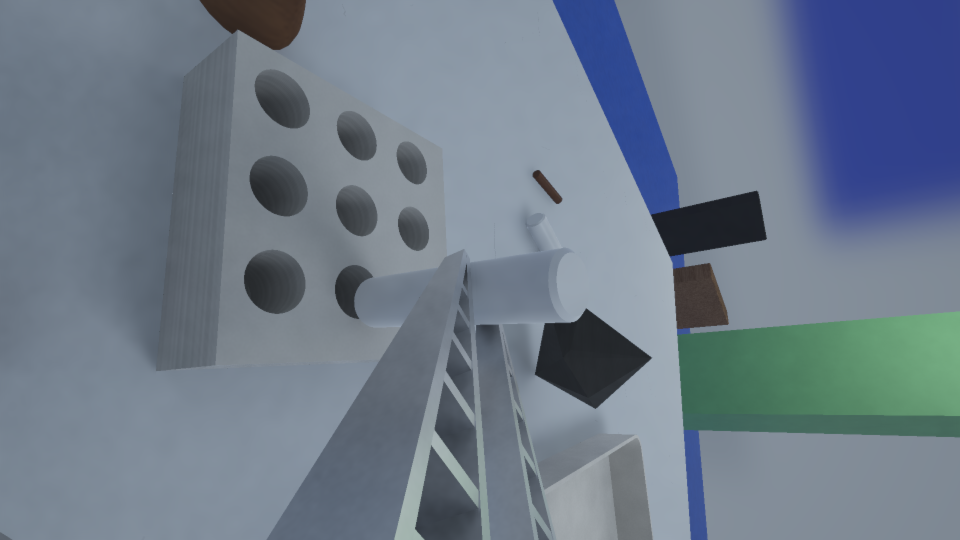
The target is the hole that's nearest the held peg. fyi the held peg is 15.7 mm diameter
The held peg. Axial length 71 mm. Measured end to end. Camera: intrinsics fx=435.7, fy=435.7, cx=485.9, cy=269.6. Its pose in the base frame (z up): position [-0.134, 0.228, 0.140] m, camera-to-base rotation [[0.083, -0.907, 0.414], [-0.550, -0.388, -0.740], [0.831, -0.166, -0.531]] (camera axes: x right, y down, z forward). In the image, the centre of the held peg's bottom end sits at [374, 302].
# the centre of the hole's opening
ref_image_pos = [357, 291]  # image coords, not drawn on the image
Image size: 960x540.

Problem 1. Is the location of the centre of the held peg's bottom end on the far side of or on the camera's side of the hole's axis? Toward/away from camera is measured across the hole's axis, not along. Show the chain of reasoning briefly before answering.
Tip at [374, 302], hole at [357, 291]
Gap along the axis ≈ 4.0 mm
Pushed straight in, it lands at [365, 304]
Its miss has a component of 5.3 px away from the camera
Scale that way ≈ 2.45 px/mm
Offset = 5.3 / 2.45 = 2.2 mm
Answer: far side
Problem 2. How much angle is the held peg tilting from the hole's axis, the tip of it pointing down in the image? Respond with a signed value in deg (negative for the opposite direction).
-3
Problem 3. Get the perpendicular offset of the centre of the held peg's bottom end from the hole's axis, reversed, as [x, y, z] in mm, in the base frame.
[2.8, 4.0, 0.0]
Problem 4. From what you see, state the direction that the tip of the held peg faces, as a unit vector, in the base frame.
[0.12, -0.11, -0.99]
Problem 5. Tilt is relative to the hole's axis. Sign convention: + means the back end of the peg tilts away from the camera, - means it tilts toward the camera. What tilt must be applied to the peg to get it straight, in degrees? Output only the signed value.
+9
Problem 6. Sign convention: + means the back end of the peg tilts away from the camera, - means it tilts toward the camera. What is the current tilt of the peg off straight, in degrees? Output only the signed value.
-9
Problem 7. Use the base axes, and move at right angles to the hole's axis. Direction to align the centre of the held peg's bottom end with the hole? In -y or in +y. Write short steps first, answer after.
Move down in the image ≈ -4.3 mm, along [-0.88, -0.48, 0.00]
Move away from the camera ≈ -2.2 mm, along [0.48, -0.88, 0.00]
y: -4.3 × -0.48 + -2.2 × -0.88 = 4.0 mm
Answer: +y
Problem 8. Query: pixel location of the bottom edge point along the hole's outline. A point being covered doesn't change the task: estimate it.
[362, 318]
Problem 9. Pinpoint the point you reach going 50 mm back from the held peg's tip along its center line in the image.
[495, 291]
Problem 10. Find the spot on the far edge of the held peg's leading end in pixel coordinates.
[391, 299]
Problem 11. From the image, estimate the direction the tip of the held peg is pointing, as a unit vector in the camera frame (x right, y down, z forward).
[-0.75, 0.10, 0.65]
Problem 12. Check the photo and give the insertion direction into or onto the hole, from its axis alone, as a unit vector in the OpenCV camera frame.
[-0.83, 0.17, 0.53]
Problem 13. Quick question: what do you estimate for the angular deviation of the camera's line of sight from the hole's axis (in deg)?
41°
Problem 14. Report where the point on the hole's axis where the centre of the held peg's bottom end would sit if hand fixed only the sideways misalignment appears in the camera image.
[366, 289]
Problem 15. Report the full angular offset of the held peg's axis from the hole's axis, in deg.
9°
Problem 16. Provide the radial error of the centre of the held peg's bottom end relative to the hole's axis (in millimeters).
4.8 mm
